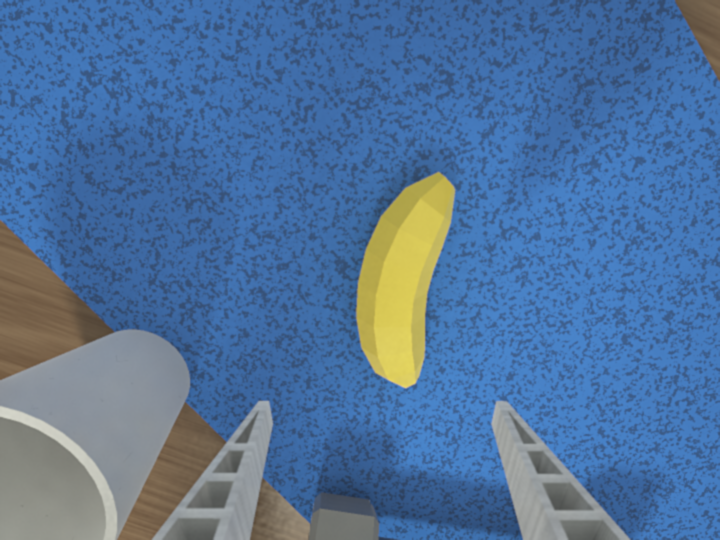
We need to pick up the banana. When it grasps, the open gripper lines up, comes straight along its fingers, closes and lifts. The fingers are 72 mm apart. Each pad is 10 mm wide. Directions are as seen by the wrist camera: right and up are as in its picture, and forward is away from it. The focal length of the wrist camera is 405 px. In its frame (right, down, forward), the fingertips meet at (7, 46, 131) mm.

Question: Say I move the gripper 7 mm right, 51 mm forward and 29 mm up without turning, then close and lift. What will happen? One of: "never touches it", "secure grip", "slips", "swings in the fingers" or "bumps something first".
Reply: secure grip

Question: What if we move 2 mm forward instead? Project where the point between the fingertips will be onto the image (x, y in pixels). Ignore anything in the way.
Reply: (380, 410)

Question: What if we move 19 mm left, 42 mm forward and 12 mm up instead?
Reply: (333, 350)

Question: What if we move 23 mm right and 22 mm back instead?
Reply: (470, 441)

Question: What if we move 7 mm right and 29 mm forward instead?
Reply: (395, 386)
